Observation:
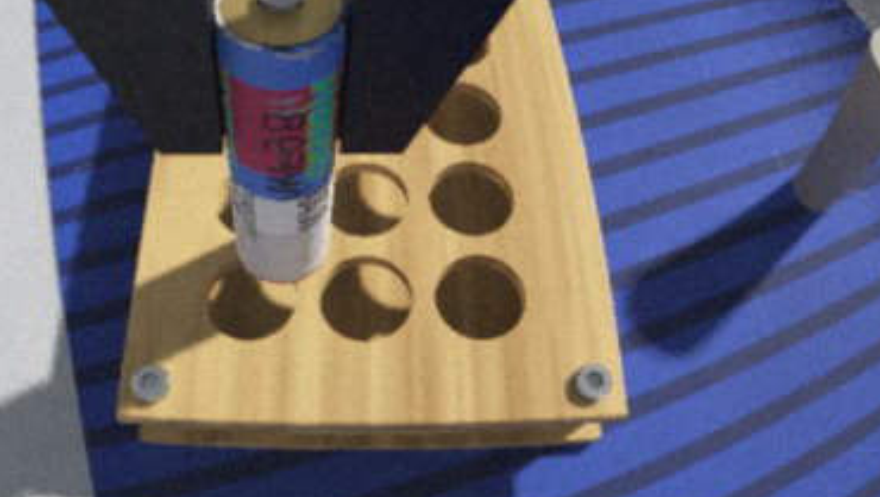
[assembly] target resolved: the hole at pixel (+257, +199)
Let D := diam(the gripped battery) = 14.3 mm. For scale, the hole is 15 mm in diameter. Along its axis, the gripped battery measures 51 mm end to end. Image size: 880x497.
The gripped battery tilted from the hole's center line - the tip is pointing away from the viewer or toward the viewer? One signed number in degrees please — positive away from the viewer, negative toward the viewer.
-1
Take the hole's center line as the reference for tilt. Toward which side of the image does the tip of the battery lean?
Left
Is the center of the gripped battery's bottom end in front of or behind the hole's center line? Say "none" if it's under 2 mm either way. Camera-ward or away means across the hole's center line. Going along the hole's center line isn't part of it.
in front
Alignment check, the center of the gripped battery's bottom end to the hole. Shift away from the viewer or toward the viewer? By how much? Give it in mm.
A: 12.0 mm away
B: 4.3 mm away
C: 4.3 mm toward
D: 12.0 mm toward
A
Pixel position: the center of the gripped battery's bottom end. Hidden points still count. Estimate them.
(282, 245)
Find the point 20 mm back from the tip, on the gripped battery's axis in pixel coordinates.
(281, 170)
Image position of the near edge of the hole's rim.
(264, 236)
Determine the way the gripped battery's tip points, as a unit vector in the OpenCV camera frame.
[0.01, 0.55, 0.83]
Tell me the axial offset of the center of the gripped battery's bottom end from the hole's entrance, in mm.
4.2
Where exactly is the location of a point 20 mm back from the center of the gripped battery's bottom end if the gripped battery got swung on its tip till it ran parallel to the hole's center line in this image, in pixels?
(269, 175)
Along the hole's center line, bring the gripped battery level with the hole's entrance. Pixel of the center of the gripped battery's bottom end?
(284, 257)
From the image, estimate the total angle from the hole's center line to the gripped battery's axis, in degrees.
5
